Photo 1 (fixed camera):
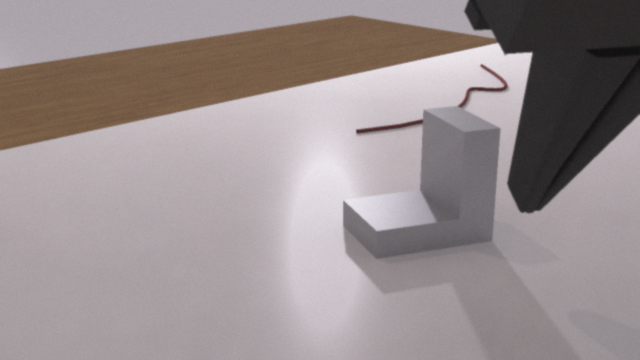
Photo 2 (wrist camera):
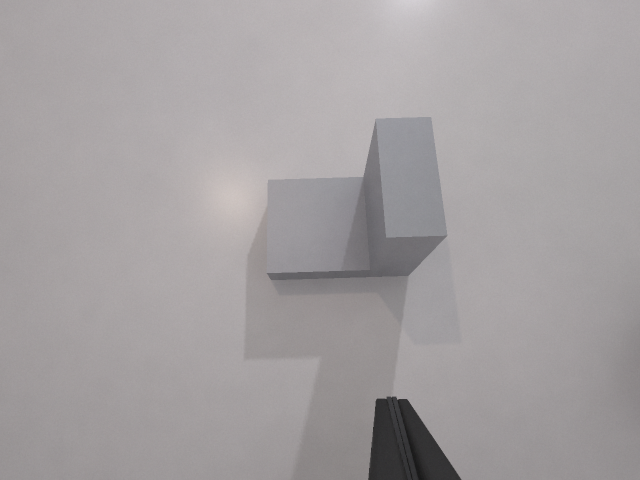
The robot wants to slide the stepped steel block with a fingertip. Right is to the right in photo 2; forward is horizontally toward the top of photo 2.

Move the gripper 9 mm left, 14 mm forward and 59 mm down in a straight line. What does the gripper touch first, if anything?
The table
